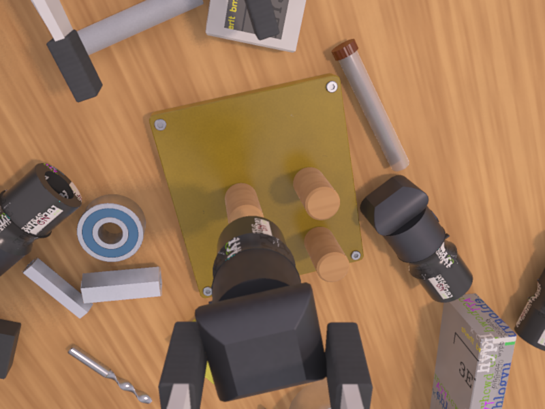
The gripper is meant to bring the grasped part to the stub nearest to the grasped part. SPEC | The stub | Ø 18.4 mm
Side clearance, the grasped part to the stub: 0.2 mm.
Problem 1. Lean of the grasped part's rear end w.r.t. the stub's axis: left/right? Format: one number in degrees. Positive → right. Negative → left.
-2
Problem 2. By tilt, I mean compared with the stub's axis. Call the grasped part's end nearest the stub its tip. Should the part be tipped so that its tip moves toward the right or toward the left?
Its tip should move toward the left.
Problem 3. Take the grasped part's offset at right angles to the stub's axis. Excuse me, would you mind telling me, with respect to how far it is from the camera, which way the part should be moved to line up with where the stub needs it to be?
Farther from the camera
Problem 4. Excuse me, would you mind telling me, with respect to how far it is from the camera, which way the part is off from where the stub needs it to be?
Too near the camera
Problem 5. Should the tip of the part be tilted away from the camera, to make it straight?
No
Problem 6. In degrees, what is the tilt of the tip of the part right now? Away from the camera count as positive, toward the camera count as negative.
+5°
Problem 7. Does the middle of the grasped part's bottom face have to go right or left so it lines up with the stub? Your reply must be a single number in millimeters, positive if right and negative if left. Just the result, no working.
0.5
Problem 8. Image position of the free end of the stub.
(246, 222)
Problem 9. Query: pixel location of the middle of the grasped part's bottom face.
(251, 247)
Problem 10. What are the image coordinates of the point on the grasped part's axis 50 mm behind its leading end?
(258, 303)
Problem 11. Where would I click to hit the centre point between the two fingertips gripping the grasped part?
(266, 342)
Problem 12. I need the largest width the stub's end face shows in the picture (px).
32 px
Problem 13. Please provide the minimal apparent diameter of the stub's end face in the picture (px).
29 px
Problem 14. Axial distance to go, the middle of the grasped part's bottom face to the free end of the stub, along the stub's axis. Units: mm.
34.1 mm
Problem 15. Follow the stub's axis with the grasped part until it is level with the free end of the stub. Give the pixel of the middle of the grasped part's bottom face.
(244, 217)
